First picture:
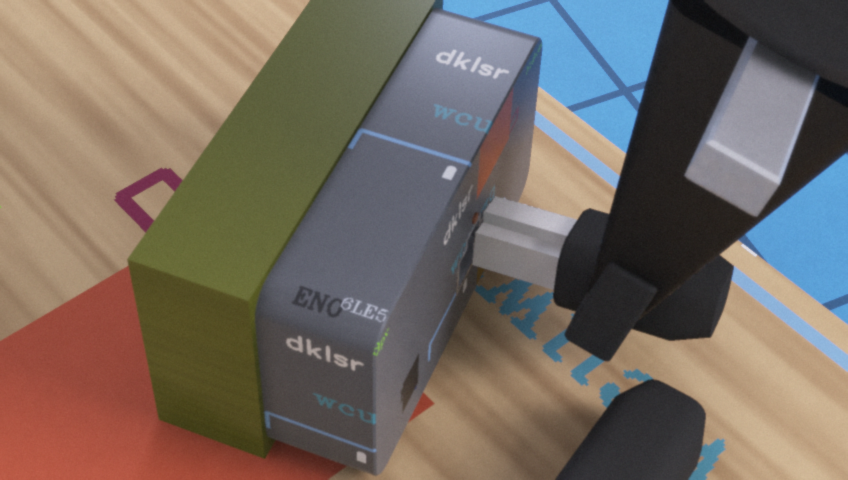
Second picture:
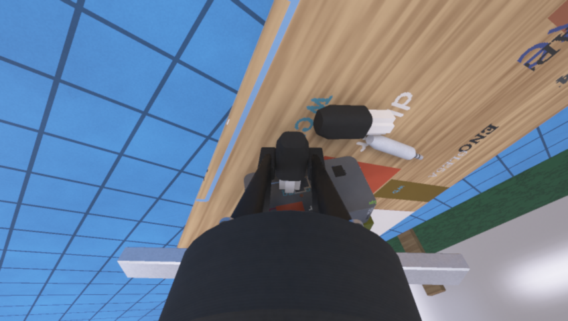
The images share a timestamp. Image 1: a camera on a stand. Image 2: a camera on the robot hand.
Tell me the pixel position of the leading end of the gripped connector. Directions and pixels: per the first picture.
[485, 230]

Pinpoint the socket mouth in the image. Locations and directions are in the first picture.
[471, 251]

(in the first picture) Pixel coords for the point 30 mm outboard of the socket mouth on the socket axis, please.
[645, 307]

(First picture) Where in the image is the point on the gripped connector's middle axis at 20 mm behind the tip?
[598, 264]

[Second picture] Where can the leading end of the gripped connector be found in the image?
[289, 184]

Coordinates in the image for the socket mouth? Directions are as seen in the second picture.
[297, 183]

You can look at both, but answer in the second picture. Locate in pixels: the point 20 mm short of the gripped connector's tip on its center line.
[291, 165]

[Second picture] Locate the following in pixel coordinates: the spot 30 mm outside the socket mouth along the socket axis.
[299, 150]

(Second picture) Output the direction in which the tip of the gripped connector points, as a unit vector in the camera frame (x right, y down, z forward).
[-0.03, 0.58, 0.81]

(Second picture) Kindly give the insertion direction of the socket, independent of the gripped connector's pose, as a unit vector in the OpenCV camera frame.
[0.02, 0.63, 0.78]

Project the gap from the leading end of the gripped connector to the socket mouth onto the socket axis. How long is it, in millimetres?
0.6 mm

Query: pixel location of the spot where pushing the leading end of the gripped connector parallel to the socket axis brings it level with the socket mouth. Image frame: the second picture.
[289, 185]

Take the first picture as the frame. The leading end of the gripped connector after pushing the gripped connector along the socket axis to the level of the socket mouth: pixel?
[482, 229]

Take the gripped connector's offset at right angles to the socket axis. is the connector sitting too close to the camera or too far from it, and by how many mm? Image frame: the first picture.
too far from the camera, 3.2 mm

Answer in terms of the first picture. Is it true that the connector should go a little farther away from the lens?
No

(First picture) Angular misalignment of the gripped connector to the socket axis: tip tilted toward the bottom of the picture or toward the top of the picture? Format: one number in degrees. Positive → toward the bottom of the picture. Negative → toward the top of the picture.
1

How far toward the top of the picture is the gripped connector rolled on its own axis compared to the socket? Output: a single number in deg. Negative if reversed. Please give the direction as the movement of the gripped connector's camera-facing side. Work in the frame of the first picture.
13

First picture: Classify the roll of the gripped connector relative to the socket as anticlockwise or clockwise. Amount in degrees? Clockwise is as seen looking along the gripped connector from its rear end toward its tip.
13° clockwise

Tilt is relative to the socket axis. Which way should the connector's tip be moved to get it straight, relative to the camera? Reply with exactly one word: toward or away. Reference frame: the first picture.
toward

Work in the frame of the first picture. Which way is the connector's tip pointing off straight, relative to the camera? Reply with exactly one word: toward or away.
away

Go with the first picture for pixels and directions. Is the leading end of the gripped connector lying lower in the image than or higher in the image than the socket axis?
Higher

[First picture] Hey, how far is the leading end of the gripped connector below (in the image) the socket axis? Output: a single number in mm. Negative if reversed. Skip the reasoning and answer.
-4.0

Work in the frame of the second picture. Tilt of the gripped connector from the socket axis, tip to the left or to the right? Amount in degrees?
3° left

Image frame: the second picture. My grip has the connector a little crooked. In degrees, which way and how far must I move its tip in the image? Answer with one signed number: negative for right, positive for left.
-3°

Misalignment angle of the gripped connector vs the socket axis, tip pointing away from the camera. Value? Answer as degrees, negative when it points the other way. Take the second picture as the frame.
3
